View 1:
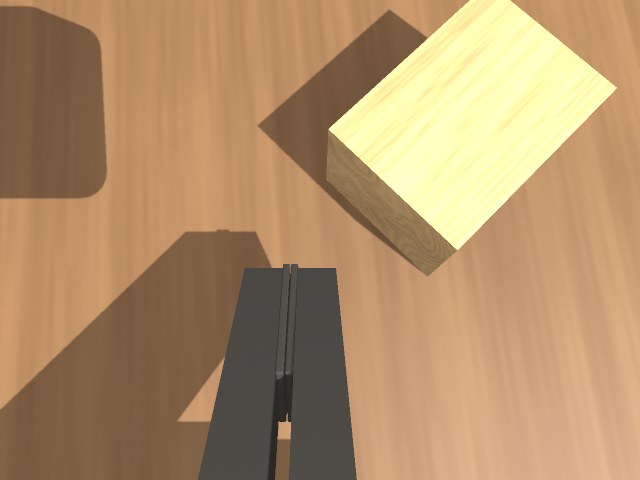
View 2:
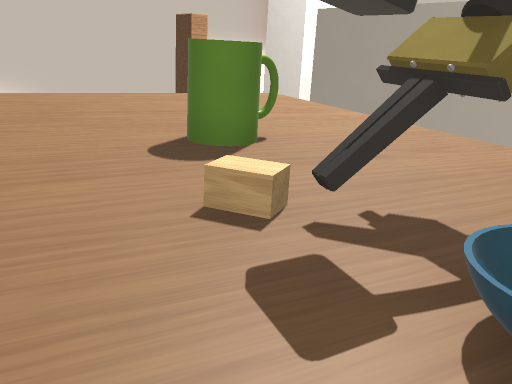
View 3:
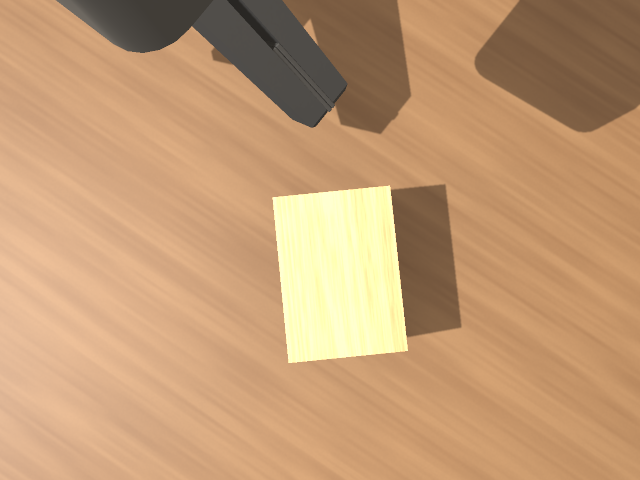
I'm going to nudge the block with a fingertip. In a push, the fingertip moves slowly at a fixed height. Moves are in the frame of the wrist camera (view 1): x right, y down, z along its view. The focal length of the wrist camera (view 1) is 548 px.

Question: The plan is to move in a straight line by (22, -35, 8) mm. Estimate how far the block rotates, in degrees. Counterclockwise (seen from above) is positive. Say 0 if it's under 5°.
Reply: -16
